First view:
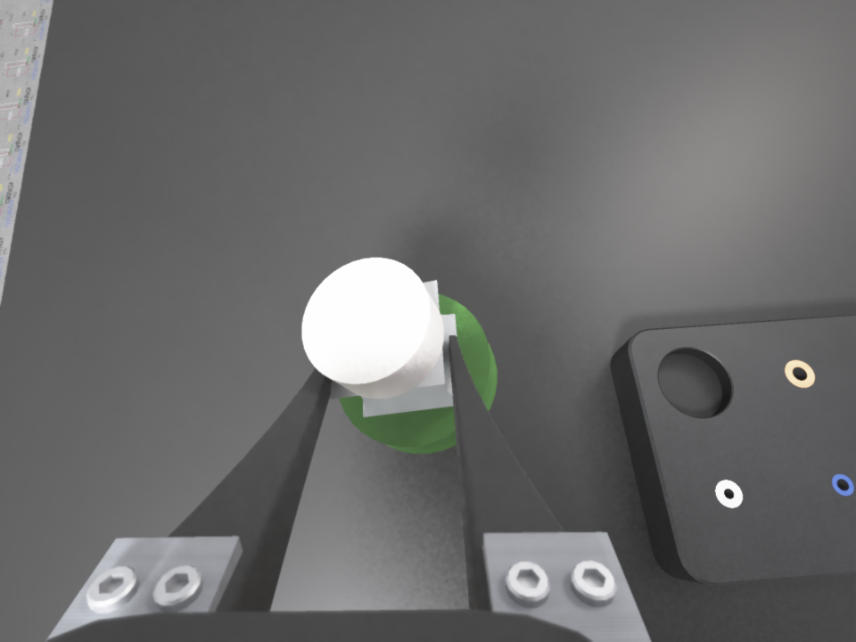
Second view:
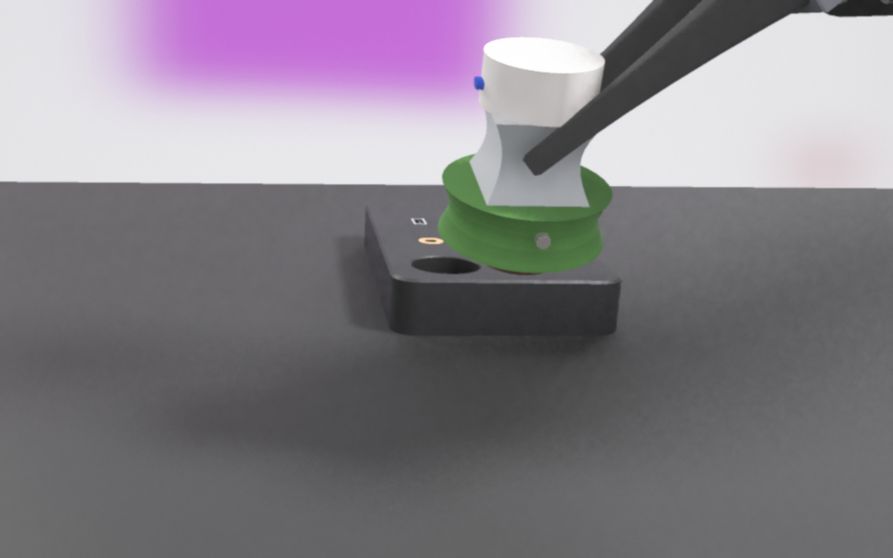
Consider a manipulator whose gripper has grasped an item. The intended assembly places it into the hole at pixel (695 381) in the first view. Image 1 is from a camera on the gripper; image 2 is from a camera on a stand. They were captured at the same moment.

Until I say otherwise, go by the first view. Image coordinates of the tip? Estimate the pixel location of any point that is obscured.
(429, 384)
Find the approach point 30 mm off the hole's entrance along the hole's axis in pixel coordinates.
(738, 357)
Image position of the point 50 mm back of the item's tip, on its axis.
(378, 332)
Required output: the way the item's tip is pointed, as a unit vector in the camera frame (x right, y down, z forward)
[0.26, 0.38, 0.89]
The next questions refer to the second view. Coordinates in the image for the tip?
(517, 254)
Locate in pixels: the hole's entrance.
(445, 264)
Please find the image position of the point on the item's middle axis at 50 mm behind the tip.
(539, 89)
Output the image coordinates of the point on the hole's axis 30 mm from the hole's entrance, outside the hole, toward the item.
(449, 194)
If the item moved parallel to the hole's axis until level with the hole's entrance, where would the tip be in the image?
(509, 356)
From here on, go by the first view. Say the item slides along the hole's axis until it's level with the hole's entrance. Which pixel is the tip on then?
(429, 406)
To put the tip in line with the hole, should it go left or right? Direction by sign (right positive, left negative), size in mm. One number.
108.0
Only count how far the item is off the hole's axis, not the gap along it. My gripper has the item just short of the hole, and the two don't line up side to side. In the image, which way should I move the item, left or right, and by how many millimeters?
Right, 108.0 mm
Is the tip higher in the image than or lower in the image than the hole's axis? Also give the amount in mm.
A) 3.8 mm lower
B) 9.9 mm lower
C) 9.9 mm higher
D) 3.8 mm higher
B
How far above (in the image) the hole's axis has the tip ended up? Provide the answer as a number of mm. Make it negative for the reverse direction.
-9.9
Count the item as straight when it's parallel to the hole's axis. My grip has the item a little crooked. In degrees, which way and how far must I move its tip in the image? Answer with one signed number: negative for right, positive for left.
14°
